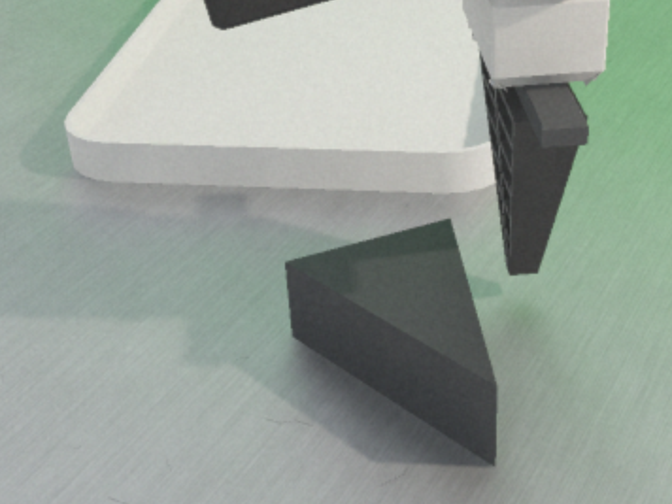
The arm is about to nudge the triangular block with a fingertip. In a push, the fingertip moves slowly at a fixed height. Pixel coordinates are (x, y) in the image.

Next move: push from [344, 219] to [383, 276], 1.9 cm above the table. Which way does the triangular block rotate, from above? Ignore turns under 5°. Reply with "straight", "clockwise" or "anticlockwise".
straight
